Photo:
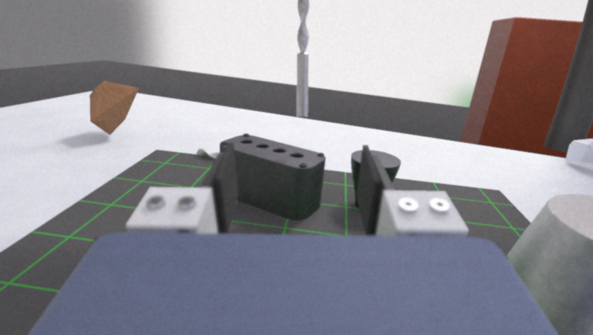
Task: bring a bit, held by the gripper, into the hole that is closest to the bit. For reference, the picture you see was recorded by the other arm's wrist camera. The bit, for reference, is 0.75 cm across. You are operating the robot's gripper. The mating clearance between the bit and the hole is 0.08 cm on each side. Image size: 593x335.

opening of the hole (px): [296, 155]
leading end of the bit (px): [302, 117]
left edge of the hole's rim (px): [290, 154]
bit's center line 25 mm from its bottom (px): [302, 78]
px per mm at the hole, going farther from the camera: 0.5
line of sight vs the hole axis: 69.8°
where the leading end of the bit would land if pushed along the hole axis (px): [298, 155]
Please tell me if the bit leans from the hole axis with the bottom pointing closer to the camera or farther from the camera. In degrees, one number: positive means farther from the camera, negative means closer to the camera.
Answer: -10.0
